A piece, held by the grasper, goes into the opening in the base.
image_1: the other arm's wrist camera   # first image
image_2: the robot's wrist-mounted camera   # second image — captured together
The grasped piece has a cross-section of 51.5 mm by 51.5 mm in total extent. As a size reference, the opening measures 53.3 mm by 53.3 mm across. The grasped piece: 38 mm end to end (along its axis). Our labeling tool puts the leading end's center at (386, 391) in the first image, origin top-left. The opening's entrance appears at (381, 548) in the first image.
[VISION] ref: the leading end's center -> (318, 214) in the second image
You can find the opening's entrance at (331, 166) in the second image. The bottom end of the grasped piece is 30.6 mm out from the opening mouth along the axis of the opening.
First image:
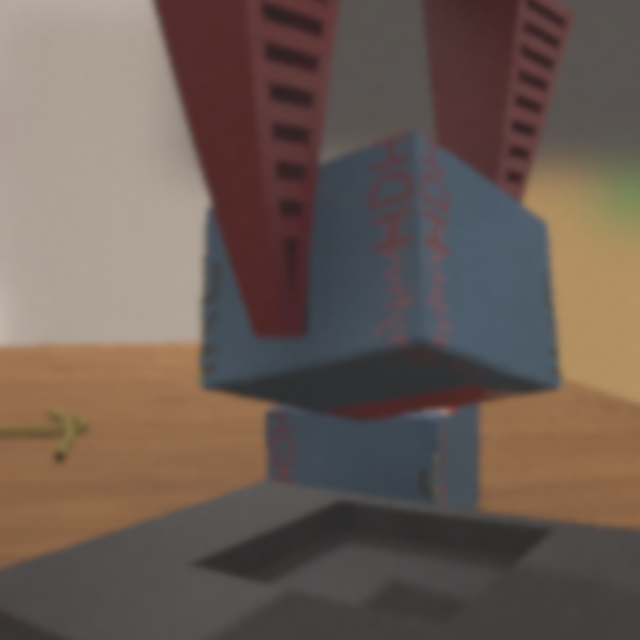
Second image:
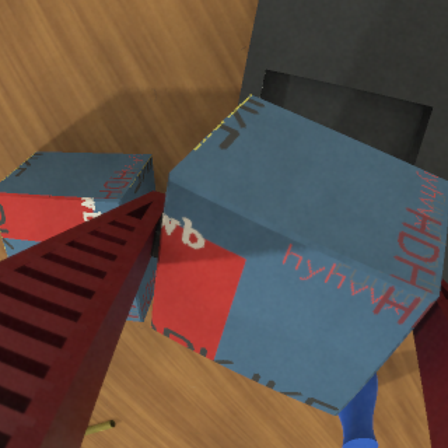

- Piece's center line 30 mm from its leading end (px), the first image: (382, 247)
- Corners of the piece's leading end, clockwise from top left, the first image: (204, 389), (422, 343), (557, 390), (363, 422)
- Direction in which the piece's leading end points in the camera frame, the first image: [0.06, 0.96, -0.28]
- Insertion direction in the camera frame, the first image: [0.00, 1.00, 0.06]
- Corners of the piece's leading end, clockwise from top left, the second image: (254, 97), (447, 182), (368, 307), (217, 237)
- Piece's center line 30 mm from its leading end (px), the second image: (278, 294)
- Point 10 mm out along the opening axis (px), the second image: (333, 180)
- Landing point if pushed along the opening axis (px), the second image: (313, 167)
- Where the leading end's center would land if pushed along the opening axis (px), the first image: (389, 540)

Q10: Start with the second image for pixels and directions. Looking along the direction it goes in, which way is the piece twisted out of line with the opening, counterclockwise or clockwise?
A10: It's twisted 6° clockwise out of line.

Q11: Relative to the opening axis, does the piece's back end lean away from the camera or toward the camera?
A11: Away

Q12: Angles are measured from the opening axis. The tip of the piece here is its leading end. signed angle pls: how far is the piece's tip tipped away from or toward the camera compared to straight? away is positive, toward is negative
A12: -5°

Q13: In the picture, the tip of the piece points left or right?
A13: right

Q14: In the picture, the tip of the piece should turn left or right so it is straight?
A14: left

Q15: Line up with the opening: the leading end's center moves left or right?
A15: Right

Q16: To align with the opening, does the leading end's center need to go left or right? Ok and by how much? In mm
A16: Right, 6 mm

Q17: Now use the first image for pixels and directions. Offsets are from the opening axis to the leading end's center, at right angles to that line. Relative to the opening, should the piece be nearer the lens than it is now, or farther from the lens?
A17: Nearer
